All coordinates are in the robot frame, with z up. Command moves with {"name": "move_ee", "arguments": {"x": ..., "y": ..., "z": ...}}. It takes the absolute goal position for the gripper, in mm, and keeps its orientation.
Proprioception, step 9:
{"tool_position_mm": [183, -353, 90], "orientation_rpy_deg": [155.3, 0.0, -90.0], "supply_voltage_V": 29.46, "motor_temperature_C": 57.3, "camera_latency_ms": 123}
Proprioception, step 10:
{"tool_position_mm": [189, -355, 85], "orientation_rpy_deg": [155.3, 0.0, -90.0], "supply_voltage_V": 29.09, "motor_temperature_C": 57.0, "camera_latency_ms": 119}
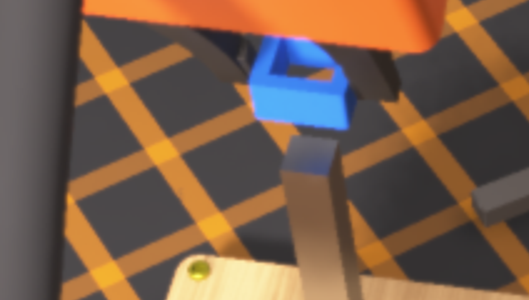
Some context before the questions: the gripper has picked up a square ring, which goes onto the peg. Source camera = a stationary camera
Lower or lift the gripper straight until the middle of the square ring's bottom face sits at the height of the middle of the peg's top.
{"name": "move_ee", "arguments": {"x": 189, "y": -355, "z": 70}}

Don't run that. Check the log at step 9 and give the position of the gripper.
[183, -353, 90]
